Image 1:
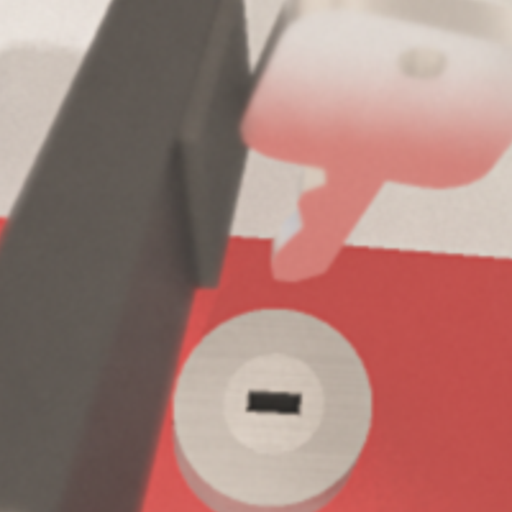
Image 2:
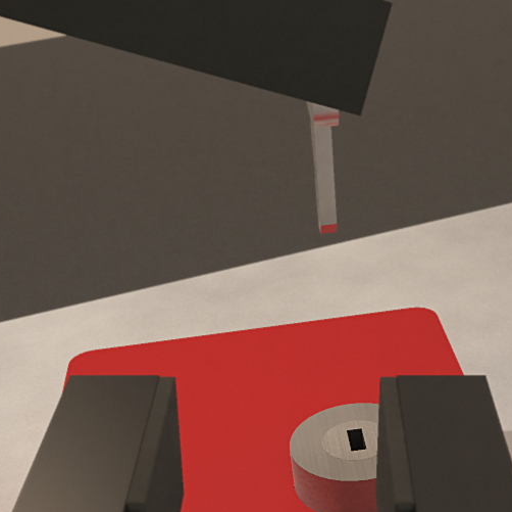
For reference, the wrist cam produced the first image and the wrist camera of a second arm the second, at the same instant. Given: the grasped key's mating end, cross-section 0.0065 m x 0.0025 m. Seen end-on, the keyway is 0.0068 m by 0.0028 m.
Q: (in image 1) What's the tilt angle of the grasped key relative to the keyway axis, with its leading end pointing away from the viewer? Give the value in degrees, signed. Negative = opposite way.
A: -2
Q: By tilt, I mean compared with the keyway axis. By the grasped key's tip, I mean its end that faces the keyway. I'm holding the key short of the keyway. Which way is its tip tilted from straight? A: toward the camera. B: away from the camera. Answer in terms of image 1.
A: A
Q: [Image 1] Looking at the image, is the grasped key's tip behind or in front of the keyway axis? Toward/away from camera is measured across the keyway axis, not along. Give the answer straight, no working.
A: in front
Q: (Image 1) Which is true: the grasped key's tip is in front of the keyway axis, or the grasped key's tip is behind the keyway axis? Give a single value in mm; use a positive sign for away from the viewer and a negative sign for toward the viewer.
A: -1.6
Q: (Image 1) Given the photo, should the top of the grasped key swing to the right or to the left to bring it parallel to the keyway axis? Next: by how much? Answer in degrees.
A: left, 10 degrees
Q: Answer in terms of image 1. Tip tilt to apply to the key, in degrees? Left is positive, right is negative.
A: -10°
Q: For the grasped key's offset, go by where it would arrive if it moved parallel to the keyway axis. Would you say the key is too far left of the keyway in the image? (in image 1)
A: Yes
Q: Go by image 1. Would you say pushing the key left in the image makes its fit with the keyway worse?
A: Yes
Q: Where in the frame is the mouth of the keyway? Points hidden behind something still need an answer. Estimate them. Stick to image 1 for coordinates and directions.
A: [274, 402]
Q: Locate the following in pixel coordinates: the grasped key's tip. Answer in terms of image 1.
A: [284, 268]
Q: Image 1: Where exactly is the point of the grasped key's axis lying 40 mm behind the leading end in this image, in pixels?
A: [427, 37]
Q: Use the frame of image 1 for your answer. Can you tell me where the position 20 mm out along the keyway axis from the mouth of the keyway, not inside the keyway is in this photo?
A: [287, 339]
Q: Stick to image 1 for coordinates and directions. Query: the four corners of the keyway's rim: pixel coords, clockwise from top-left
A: [248, 389], [302, 393], [300, 415], [245, 412]
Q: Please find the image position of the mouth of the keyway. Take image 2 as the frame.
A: [356, 439]
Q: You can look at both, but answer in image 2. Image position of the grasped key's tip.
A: [327, 229]
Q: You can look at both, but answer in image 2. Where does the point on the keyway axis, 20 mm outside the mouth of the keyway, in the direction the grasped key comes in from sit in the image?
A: [347, 343]
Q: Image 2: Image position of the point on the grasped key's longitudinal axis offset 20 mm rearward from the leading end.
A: [319, 116]
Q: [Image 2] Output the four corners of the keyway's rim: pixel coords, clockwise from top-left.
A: [346, 430], [361, 428], [366, 449], [351, 451]
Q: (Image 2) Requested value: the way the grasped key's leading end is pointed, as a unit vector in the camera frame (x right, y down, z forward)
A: [0.07, 0.75, 0.65]
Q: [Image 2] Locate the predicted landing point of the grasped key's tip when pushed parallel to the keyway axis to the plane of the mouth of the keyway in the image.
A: [347, 435]
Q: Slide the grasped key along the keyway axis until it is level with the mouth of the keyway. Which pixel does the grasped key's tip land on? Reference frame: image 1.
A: [257, 412]
